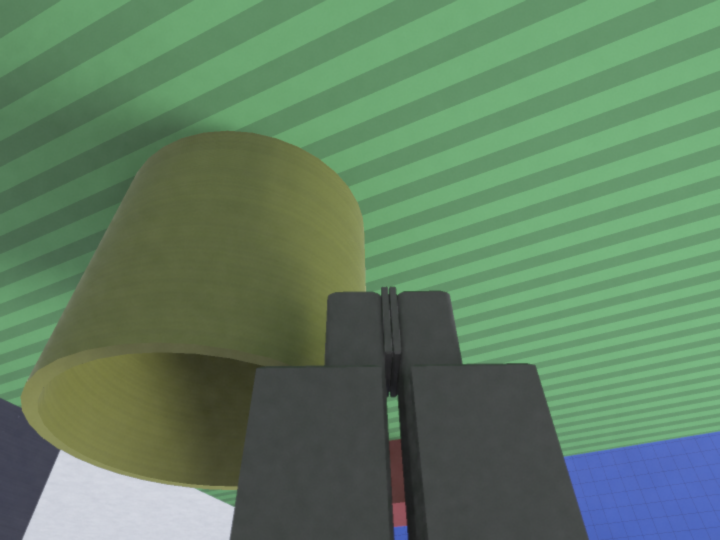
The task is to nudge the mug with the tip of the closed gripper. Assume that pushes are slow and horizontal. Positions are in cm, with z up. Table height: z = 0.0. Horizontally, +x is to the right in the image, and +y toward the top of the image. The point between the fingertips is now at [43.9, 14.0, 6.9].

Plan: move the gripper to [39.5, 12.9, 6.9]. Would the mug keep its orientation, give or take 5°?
No.

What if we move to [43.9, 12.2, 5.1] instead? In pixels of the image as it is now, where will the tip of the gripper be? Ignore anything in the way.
[380, 300]
